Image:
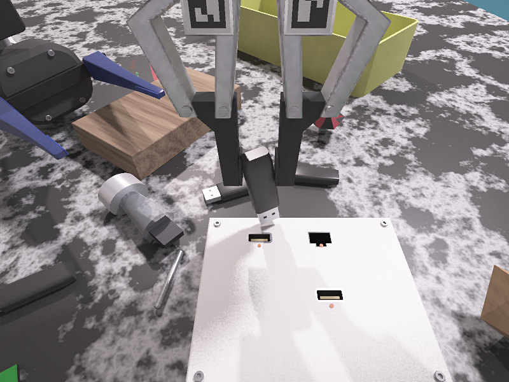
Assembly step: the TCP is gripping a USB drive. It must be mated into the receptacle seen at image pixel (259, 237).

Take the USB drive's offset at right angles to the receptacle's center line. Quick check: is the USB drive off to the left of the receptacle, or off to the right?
It's off to the right.

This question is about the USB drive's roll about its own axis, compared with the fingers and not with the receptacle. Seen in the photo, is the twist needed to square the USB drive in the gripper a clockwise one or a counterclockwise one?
It's a clockwise twist.

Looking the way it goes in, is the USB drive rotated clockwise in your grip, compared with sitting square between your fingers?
No

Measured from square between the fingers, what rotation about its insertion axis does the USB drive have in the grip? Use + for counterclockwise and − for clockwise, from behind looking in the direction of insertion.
22°

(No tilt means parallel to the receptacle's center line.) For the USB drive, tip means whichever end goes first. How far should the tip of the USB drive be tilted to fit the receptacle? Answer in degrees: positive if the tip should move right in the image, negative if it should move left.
-9°

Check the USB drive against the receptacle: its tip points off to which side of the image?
Right

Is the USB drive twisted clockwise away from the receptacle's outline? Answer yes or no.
No

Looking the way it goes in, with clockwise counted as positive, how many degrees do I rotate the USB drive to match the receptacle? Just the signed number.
+21

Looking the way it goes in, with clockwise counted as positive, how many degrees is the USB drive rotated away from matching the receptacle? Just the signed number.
-21

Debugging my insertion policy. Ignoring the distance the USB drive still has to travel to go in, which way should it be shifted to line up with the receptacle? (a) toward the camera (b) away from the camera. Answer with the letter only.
a

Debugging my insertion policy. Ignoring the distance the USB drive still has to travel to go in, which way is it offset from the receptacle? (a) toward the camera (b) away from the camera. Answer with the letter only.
b
